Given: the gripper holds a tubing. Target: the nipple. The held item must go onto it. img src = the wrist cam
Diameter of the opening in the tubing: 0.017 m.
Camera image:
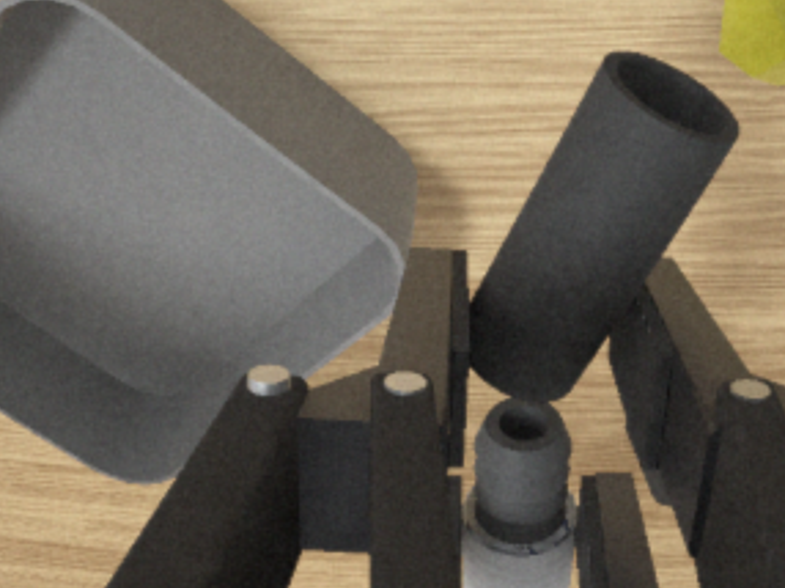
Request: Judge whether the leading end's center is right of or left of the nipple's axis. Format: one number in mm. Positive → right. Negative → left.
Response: -1.6

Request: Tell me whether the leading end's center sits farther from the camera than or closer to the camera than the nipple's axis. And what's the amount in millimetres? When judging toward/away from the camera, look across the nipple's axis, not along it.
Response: 1.5 mm farther

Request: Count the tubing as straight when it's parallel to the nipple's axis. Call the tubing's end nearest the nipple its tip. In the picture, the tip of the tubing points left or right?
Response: left

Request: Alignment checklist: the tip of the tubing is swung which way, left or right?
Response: left
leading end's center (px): (516, 354)
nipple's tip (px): (523, 423)
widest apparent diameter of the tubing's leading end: 132 px
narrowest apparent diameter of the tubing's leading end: 80 px
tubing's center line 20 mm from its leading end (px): (573, 261)
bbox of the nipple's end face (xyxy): [485, 396, 563, 451]
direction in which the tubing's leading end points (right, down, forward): [-0.39, 0.78, 0.49]
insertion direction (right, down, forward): [0.01, 0.86, 0.52]
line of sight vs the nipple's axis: 44.3°

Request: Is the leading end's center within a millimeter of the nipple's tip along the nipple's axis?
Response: no
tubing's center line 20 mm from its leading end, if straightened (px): (519, 251)
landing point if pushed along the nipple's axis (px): (514, 416)
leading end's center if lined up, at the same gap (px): (526, 360)
